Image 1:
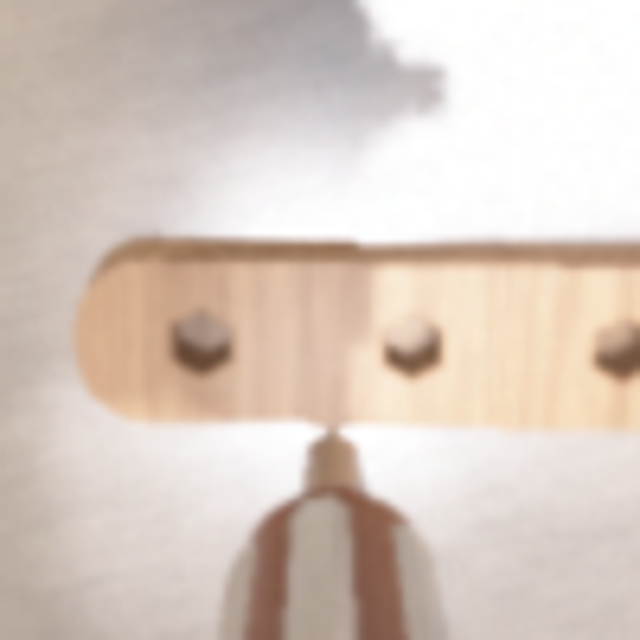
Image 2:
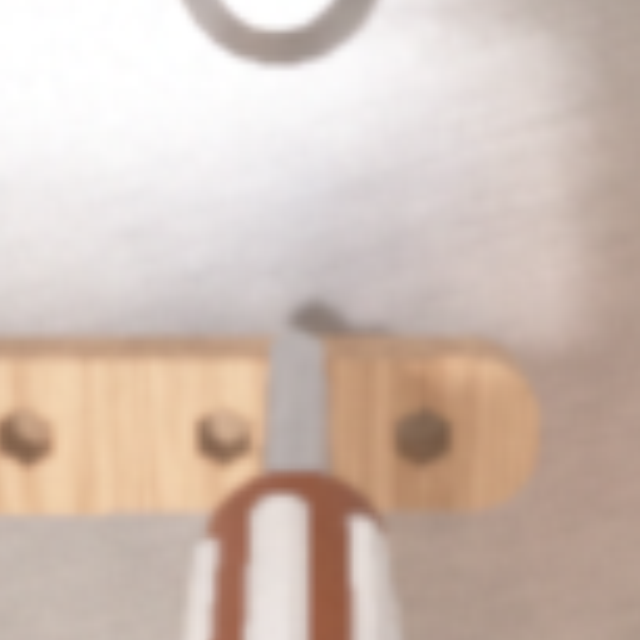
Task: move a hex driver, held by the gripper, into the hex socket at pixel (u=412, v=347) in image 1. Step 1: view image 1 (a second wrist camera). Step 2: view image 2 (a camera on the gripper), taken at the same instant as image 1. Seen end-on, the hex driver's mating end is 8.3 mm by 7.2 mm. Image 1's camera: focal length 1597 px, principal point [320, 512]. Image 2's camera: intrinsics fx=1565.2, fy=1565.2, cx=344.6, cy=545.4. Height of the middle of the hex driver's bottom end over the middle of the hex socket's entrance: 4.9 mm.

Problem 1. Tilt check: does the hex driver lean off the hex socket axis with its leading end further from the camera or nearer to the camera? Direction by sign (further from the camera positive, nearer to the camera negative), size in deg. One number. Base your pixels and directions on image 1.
8
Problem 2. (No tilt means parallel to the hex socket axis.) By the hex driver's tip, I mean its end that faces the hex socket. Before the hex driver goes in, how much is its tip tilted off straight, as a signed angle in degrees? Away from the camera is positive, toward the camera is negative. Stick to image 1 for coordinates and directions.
+8°
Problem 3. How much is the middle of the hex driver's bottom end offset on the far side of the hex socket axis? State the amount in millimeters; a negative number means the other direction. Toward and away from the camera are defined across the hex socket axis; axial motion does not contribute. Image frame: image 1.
12.7
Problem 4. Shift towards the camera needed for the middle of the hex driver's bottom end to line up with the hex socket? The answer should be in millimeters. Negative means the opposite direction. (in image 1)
12.7
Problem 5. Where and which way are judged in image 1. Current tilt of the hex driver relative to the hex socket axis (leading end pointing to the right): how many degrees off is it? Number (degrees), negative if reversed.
-1
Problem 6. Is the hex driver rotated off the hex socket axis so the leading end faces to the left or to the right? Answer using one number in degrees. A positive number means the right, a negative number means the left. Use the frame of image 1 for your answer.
-1
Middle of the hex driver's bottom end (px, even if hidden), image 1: [332, 456]
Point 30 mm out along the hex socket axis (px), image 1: [423, 437]
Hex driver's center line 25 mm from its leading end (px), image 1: [333, 512]
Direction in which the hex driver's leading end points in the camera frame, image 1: [0.00, -0.29, 0.96]
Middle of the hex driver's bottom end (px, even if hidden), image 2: [297, 355]
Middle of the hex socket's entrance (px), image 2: [224, 438]
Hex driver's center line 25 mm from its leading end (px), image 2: [296, 445]
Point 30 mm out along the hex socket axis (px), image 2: [213, 523]
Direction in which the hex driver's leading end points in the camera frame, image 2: [-0.02, -0.54, 0.84]
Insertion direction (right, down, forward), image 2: [-0.03, -0.41, 0.91]
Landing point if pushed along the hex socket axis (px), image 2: [297, 344]
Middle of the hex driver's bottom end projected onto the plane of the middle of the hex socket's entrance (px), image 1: [332, 441]
